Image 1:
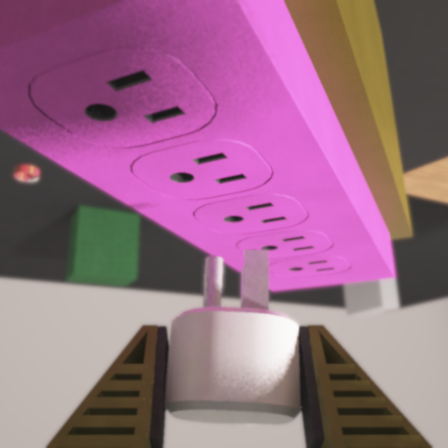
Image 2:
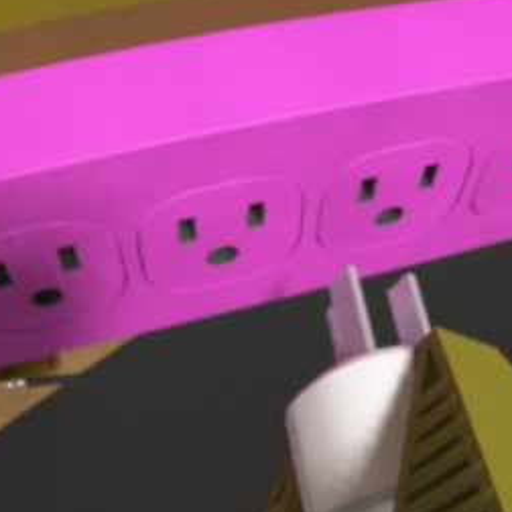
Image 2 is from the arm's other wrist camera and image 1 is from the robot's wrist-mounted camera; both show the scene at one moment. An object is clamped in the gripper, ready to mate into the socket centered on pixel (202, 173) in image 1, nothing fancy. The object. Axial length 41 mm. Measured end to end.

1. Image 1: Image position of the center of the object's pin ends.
(235, 258)
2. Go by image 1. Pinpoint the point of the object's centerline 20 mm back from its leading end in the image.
(233, 330)
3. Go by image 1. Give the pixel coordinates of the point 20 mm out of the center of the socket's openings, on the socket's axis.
(202, 248)
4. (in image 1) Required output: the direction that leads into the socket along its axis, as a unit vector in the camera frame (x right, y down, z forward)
[-0.01, -0.94, 0.34]
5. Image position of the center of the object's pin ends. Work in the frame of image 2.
(355, 292)
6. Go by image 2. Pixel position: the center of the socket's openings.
(222, 239)
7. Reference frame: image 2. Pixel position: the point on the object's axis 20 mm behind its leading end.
(381, 395)
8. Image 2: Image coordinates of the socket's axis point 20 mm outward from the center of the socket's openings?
(253, 333)
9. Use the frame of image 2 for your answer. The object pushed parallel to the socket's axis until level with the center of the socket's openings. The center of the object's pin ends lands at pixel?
(323, 214)
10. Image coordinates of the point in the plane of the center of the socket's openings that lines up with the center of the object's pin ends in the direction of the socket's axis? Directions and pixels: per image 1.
(233, 199)
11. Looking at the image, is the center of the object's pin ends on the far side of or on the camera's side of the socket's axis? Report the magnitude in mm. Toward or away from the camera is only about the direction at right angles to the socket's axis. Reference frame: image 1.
18.0 mm to the far side
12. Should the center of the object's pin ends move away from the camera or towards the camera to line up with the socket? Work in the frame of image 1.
towards
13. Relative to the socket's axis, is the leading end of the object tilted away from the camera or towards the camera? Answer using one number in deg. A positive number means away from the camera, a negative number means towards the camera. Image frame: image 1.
+7
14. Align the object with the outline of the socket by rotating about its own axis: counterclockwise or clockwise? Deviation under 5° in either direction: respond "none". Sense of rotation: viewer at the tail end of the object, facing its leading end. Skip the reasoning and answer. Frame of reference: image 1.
counterclockwise
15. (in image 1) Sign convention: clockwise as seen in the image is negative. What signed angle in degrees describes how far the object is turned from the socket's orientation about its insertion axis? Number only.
-25
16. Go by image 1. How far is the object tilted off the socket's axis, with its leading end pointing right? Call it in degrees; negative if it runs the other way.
+3
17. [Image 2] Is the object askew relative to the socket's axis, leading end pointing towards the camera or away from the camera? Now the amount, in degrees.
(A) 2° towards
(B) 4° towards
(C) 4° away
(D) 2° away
D
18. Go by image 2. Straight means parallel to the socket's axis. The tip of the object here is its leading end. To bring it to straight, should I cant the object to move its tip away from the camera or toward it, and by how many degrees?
Tip toward the camera, 2°
